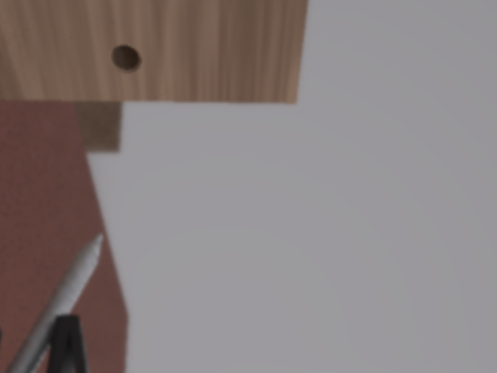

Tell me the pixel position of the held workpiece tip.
[100, 234]
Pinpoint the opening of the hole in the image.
[124, 59]
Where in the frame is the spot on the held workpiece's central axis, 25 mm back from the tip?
[32, 350]
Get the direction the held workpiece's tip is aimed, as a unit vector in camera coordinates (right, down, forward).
[0.32, -0.79, 0.53]
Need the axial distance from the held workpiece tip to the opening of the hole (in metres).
0.0512 m
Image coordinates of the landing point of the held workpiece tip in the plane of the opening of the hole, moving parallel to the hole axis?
[124, 48]
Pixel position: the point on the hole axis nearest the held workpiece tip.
[102, 244]
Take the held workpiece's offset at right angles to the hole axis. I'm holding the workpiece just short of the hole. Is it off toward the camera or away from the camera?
It's off toward the camera.
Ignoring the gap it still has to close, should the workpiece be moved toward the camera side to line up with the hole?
No
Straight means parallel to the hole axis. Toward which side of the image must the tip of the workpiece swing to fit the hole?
Left
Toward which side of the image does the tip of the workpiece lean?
Right
